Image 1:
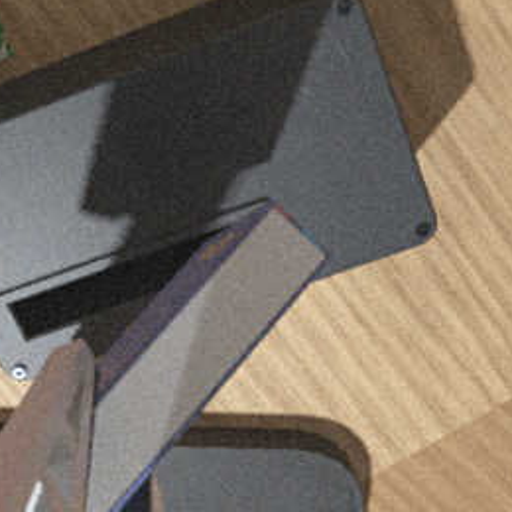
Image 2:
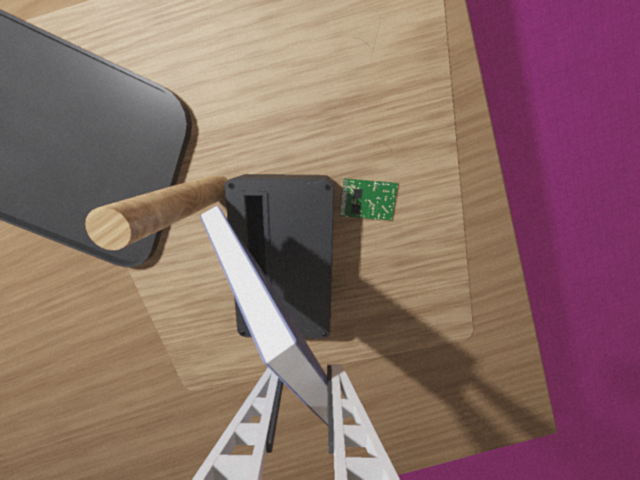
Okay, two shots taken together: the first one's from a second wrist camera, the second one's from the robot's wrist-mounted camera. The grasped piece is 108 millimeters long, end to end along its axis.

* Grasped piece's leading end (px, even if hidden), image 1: (119, 372)
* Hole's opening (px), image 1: (140, 278)
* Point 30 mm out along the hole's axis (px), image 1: (138, 341)
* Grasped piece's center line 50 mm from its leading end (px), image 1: (118, 394)
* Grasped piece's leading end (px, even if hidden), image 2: (240, 255)
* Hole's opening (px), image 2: (256, 246)
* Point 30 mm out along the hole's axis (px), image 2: (247, 259)
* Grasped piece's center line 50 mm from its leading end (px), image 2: (266, 302)
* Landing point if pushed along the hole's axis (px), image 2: (253, 238)
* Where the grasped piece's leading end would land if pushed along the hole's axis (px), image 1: (124, 290)

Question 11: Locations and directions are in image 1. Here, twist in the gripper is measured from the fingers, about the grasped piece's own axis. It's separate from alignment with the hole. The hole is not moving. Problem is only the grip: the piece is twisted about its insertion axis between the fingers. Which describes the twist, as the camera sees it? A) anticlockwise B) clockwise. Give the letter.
A

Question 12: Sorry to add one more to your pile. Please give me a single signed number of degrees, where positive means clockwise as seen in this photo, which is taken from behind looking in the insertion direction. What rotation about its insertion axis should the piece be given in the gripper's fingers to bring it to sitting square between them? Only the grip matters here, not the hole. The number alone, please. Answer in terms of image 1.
20

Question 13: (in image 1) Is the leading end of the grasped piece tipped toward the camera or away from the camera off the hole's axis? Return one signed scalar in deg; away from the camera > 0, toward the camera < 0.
34

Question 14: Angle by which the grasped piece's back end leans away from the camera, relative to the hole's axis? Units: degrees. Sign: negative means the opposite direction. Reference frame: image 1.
-34

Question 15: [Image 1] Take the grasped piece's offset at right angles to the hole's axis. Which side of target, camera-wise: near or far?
Far.

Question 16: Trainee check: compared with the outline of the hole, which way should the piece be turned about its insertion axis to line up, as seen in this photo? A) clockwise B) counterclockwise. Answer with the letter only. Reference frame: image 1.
A

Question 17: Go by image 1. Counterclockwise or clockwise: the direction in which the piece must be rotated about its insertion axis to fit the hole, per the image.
clockwise

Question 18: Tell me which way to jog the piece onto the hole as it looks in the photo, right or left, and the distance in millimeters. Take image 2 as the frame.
Right, 2.0 millimeters

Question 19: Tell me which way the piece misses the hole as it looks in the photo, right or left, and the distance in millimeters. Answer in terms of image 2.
Left, 2.0 millimeters

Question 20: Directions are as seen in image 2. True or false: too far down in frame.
False

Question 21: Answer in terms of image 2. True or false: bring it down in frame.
True
